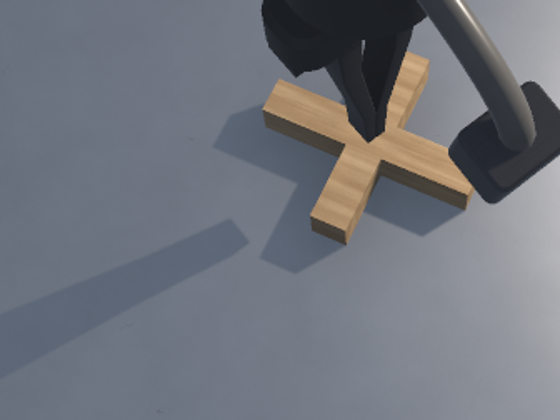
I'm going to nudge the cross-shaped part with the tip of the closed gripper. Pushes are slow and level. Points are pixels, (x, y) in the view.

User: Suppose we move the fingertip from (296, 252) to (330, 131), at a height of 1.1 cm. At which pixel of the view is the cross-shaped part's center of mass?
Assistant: (371, 144)

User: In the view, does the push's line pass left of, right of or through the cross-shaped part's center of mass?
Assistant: Left of it

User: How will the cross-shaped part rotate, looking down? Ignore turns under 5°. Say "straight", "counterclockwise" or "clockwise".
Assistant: clockwise
